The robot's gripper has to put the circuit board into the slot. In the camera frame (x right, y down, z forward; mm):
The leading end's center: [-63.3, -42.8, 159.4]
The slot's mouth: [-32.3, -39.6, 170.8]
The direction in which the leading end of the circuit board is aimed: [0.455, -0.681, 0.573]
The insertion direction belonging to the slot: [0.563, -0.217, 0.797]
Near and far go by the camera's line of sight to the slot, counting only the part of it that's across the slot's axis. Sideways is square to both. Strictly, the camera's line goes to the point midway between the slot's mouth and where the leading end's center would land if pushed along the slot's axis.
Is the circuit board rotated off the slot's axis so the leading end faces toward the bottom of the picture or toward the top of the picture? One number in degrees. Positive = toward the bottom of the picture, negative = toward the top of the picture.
-31
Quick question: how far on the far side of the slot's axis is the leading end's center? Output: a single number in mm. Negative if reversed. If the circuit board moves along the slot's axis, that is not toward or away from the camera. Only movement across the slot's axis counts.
19.7
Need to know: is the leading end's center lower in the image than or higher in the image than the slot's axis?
higher
